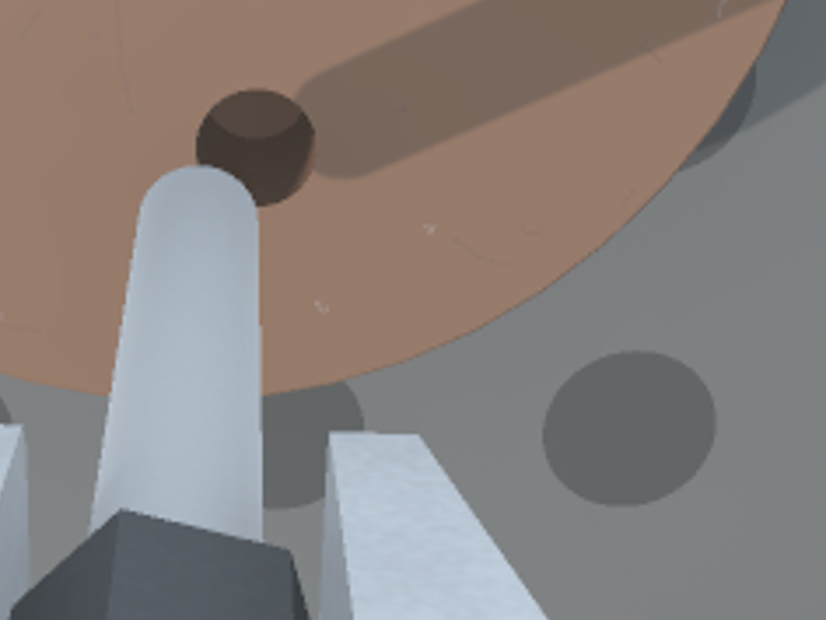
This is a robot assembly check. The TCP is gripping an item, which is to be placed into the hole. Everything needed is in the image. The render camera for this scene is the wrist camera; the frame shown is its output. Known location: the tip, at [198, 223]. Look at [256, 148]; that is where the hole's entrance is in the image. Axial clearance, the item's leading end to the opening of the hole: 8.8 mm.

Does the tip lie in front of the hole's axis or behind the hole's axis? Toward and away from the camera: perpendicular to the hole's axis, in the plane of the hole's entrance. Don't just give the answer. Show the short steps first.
Tip at [198, 223], hole at [256, 148]
Gap along the axis ≈ 8.8 mm
Pushed straight in, it lands at [201, 187]
Its miss has a component of 40.4 px away from the viewer
Scale that way ≈ 11.89 px/mm
Offset = 40.4 / 11.89 = 3.4 mm
=> Behind

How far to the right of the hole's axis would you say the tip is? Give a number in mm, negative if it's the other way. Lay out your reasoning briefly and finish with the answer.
Tip at [198, 223], hole at [256, 148]
Gap along the axis ≈ 8.8 mm
Pushed straight in, it lands at [201, 187]
Its miss has a component of 53.9 px to the left
Scale that way ≈ 12.32 px/mm
Offset = 53.9 / 12.32 = 4.4 mm
=> -4.4
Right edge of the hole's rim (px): [316, 151]
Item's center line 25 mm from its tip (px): [189, 350]
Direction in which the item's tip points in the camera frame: [0.01, -0.45, 0.89]
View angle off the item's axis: 19°
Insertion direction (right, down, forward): [0.01, -0.45, 0.89]
